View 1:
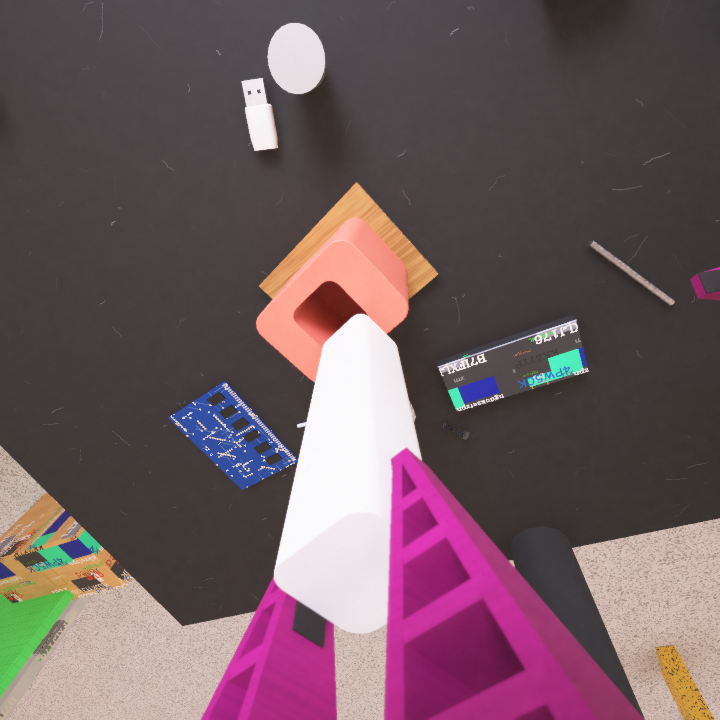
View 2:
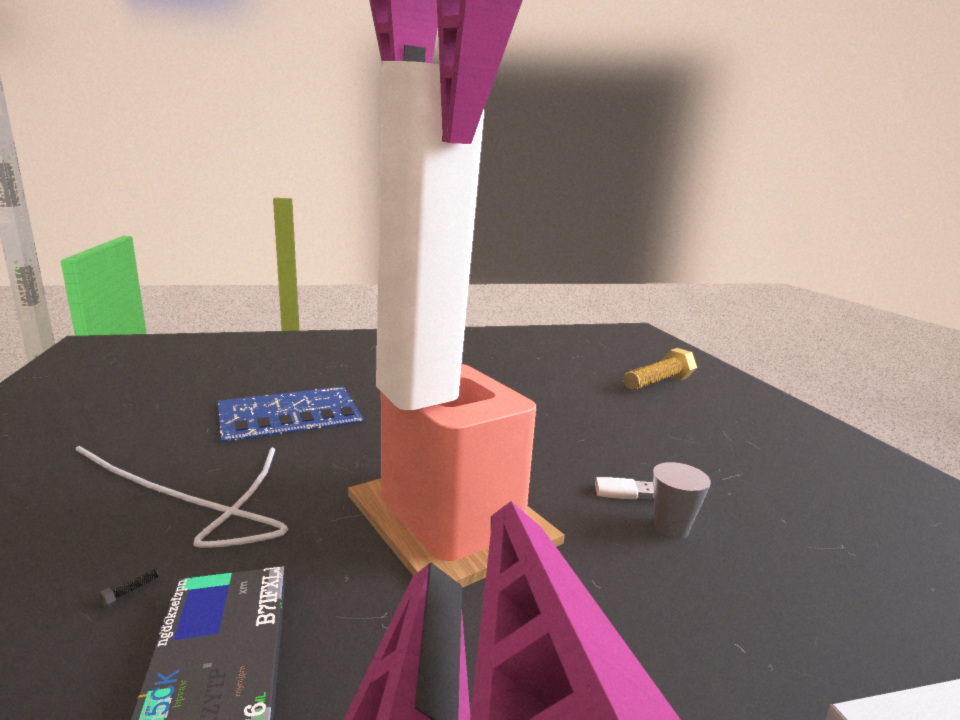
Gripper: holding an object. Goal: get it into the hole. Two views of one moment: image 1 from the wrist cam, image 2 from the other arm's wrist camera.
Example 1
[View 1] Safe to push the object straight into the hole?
No. Swing the object's rear end 4° left and 5° away from the camera, pivoting on its tip. Shift the object 19 mm left and 10 mm toward the camera. Then guide it straight in.
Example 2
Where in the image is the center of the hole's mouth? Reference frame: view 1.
(330, 317)
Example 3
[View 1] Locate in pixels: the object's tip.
(360, 349)
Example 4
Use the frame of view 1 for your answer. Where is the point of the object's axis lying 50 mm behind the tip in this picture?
(360, 398)
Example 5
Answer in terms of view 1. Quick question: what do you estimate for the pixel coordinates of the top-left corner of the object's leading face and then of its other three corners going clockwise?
(317, 349), (360, 309), (402, 350), (359, 387)
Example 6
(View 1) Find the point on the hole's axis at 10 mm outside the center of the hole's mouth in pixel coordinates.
(327, 325)
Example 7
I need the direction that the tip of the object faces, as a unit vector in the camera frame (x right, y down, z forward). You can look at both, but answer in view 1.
[0.00, -0.41, 0.91]
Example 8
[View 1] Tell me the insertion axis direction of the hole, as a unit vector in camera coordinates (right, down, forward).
[0.09, -0.46, 0.88]
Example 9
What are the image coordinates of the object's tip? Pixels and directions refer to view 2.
(416, 389)
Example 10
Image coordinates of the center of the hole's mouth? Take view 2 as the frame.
(455, 391)
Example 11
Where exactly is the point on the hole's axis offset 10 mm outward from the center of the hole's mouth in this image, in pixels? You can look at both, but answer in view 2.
(456, 371)
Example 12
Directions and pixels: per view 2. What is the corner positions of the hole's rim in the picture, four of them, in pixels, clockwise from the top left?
(411, 386), (465, 375), (500, 396), (444, 409)
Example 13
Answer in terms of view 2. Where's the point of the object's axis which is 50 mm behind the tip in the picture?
(422, 283)
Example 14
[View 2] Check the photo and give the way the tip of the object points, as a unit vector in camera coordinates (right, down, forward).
[-0.09, 0.90, 0.42]
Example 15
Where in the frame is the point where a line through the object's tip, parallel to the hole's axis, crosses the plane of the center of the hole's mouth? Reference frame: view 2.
(416, 400)
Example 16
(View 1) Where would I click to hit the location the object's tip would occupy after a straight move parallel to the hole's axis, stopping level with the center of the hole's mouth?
(361, 345)
